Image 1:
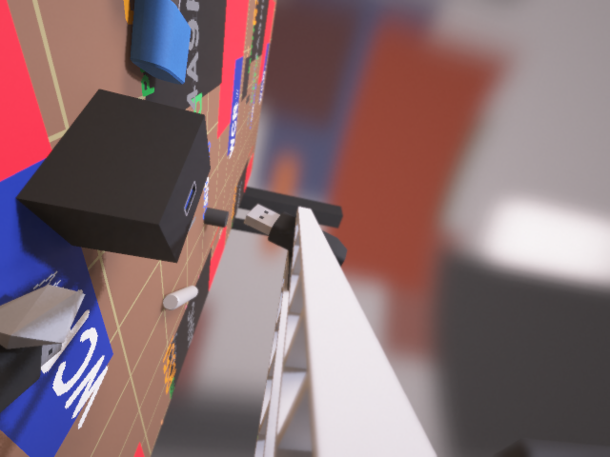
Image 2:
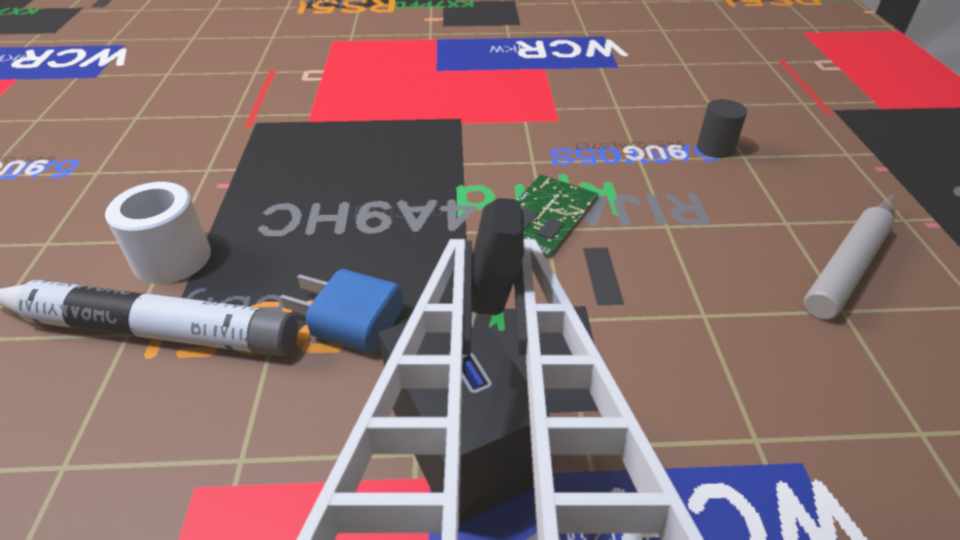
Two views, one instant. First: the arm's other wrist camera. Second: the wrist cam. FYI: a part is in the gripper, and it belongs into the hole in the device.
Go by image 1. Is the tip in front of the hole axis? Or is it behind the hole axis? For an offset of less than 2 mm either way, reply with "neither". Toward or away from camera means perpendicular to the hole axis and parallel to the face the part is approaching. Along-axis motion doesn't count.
behind
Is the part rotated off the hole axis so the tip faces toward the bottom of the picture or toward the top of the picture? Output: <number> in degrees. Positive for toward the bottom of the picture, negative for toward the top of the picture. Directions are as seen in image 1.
-15
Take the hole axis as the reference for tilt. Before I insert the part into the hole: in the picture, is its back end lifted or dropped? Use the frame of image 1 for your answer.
Dropped
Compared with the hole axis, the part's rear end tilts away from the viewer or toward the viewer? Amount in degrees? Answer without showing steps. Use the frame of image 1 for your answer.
toward, 10°
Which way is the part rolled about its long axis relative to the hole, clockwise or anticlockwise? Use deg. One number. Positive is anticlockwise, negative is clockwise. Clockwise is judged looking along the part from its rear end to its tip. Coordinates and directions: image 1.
-27
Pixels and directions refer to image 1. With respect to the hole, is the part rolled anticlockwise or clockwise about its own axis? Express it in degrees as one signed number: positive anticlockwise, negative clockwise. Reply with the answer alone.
-27
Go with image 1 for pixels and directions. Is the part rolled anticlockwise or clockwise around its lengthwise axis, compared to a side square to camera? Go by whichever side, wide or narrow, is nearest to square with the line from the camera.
anticlockwise
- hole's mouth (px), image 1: [190, 198]
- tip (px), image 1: [250, 213]
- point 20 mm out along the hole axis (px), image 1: [239, 208]
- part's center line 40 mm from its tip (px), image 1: [333, 253]
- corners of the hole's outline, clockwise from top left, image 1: [194, 182], [195, 189], [186, 214], [184, 207]
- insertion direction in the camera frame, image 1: [-0.97, -0.19, -0.15]
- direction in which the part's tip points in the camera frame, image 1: [-0.90, -0.44, 0.02]
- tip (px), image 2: [480, 310]
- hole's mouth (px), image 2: [471, 372]
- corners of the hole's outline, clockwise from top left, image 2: [455, 360], [470, 354], [489, 384], [473, 390]
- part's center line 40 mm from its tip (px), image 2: [503, 228]
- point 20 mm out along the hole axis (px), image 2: [471, 327]
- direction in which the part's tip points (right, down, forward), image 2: [-0.13, 0.51, 0.85]
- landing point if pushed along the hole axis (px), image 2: [480, 366]
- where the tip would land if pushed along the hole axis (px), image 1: [192, 201]
